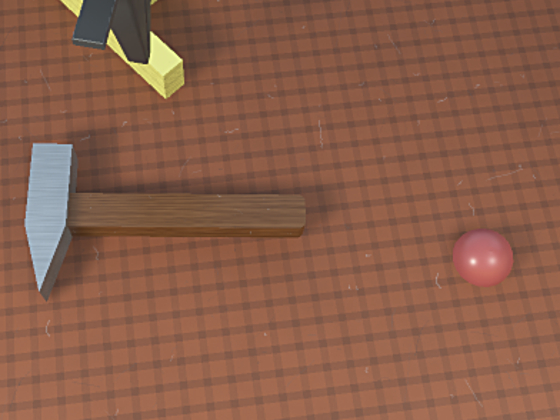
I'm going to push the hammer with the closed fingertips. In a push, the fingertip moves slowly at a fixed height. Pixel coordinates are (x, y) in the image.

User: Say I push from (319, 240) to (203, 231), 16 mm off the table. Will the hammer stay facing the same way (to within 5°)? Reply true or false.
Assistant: true
